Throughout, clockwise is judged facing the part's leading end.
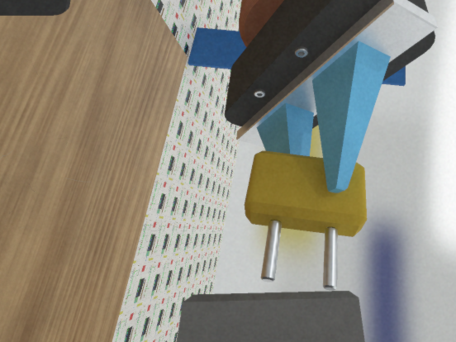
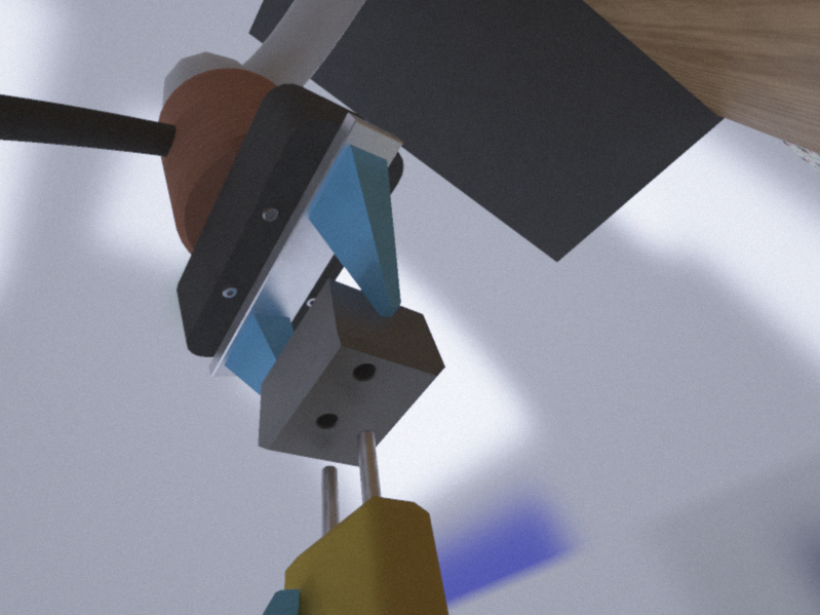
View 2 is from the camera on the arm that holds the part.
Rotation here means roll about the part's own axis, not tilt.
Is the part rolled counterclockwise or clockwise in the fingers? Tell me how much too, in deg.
29° counterclockwise
